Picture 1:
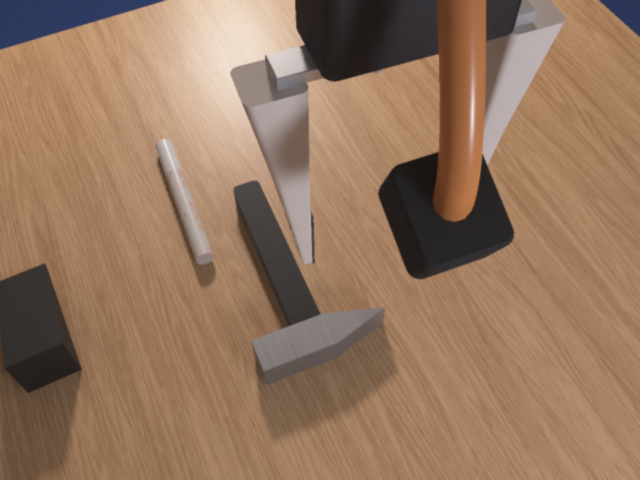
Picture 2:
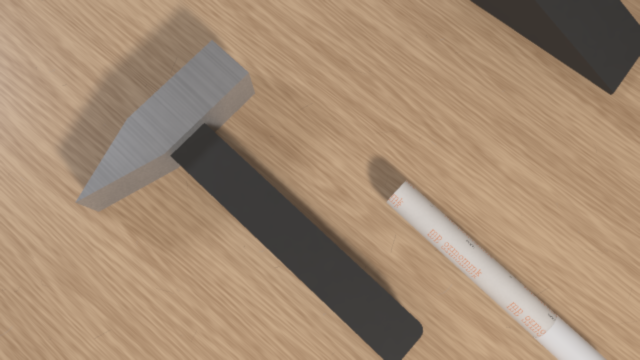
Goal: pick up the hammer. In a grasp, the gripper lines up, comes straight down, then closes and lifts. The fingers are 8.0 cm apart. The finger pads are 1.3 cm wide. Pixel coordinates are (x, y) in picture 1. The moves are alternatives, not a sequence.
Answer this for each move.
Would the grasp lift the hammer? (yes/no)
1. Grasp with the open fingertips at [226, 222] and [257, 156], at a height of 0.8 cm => no
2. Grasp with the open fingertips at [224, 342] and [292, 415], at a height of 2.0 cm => no
